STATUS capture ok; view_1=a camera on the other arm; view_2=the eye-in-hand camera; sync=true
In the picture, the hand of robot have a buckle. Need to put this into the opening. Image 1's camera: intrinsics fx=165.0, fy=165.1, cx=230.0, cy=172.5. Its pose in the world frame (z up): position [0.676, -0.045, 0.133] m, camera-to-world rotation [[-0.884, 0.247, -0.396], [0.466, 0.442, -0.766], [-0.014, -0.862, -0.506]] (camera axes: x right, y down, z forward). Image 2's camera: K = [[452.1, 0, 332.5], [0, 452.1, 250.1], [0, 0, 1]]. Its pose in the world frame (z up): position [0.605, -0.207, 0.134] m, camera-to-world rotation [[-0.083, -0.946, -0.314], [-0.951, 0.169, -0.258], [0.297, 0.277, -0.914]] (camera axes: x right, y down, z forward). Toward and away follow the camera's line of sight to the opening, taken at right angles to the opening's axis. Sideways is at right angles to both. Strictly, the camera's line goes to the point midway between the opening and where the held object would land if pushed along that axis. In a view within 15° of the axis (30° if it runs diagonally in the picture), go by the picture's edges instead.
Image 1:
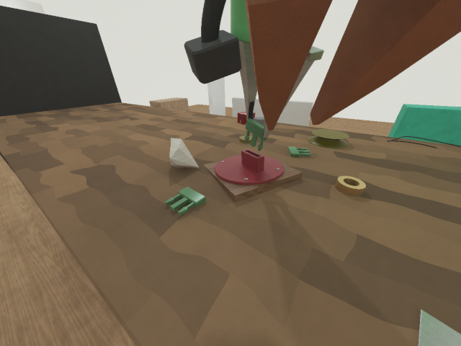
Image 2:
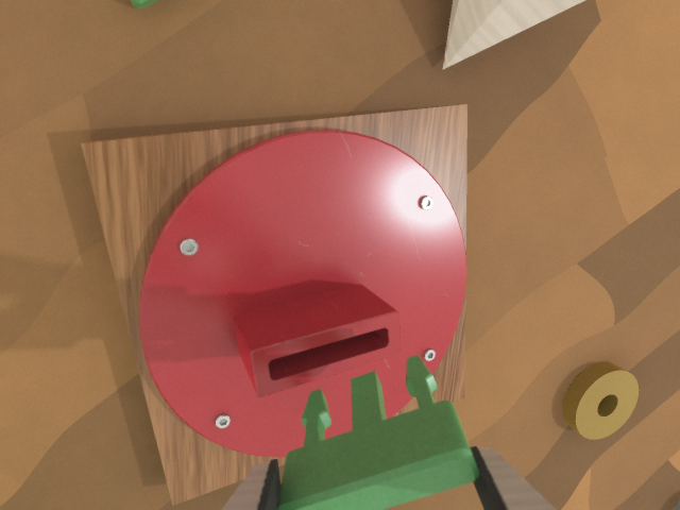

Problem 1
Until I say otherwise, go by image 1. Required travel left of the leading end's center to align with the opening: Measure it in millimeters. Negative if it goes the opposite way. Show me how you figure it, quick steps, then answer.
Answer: Leading end at (252, 145), opening at (252, 153)
Gap along the axis ≈ 9.8 mm
Pushed straight in, it lands at (252, 151)
Its miss has a component of 0.5 px right
Scale that way ≈ 0.67 px/mm
Offset = 0.5 / 0.67 = 0.7 mm
Answer: +0.7
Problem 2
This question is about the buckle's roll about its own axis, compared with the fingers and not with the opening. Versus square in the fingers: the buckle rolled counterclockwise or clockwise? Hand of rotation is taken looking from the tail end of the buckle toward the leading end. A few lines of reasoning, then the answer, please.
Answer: Across its leading end, its midline runs from (245, 140) to (260, 150)
Square in the fingers, that would run from (247, 140) to (258, 151)
So it's rolled about 17° counterclockwise
Answer: Counterclockwise
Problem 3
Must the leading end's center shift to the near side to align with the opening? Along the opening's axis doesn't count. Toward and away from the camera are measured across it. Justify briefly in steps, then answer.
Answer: Image 1: leading end at (252, 145), opening at (252, 153)
Image 2: leading end at (366, 381), opening at (331, 353)
Let g be the gap along the axis, d the offset away from image 1's camera, and s the offset to the right in image 1
s ≈ 0.8 mm
In image 1 it looks 11.4 mm out along the axis: 0.94 g + 0.33 d = 11.4
In image 2 it looks 10.8 mm out along the axis: 0.59 g + 0.72 d + 0.36 s = 10.8
Solving: g = 9.8 mm, d = 6.5 mm
Answer: Yes
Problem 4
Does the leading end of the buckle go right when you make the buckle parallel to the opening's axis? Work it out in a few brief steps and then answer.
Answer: Leading end at (252, 145)
30 mm back along its center line: (257, 128)
If it were straight, that would be at (252, 125)
The difference has a component of 4.3 px right
At about 0.72 px/mm, that's 4.3 / 0.72 = 6.0 mm
Its tail end leans asin(6.0 / 30) = 12° that way, so its leading end points left
Answer: Yes
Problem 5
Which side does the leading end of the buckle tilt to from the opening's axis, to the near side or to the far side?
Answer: Far side
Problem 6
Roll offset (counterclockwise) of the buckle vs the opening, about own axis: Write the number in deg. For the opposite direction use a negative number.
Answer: +17
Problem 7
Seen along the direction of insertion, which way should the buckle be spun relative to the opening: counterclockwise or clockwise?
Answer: It should be spun clockwise.
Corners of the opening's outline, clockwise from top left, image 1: (244, 150), (247, 150), (260, 156), (257, 156)
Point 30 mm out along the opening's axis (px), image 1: (252, 133)
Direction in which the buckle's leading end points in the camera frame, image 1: [-0.11, 0.67, 0.74]
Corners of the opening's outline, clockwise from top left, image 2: (267, 361), (388, 326), (389, 346), (270, 381)
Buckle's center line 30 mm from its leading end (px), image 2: (373, 471)
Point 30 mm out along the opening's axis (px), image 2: (387, 420)
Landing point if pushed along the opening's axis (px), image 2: (350, 362)
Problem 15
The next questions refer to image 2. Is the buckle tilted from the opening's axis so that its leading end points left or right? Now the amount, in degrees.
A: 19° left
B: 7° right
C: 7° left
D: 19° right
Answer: D
